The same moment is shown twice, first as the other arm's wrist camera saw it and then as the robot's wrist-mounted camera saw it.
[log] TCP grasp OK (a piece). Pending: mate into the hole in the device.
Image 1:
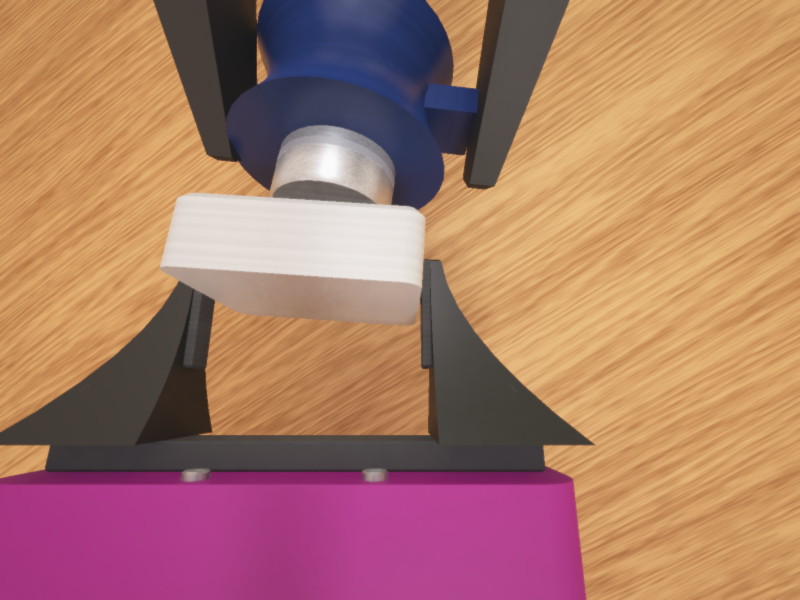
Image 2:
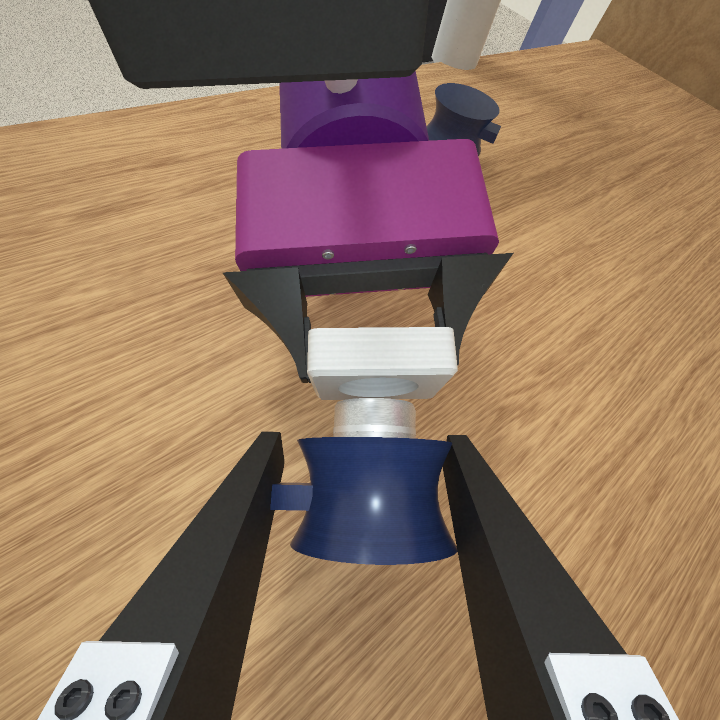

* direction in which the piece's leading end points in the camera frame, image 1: [-0.11, 0.95, -0.30]
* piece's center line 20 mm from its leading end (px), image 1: (341, 151)
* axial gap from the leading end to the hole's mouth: 7 mm
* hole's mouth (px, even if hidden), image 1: (321, 237)
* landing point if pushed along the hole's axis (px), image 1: (327, 237)

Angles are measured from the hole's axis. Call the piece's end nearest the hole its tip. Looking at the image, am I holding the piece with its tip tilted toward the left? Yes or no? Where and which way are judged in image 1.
Yes

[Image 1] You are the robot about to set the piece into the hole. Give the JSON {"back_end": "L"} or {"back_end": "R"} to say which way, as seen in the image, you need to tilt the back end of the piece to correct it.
{"back_end": "L"}
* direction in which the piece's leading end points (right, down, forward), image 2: [0.02, -0.96, 0.28]
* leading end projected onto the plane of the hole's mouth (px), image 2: (374, 388)
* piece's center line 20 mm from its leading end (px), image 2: (374, 457)

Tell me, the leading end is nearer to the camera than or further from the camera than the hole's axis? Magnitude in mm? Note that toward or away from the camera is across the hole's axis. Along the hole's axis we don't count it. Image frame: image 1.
1 mm nearer

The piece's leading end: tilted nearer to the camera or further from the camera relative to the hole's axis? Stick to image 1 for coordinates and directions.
nearer

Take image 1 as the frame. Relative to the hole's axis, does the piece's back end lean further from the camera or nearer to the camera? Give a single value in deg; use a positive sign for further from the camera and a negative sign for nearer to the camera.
+2
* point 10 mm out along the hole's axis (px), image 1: (325, 202)
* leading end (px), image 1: (330, 214)
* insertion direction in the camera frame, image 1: [-0.07, 0.96, -0.26]
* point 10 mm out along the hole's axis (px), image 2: (379, 413)

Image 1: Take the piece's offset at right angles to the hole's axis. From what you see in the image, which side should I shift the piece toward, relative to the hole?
The left

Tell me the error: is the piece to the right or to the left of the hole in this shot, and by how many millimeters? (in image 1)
To the right, 1 millimeter
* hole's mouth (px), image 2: (378, 388)
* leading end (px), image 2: (374, 404)

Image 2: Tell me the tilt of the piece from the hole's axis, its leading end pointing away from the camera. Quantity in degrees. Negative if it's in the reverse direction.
-2

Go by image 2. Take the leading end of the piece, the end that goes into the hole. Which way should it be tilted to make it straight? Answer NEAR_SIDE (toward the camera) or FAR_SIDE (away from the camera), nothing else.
FAR_SIDE
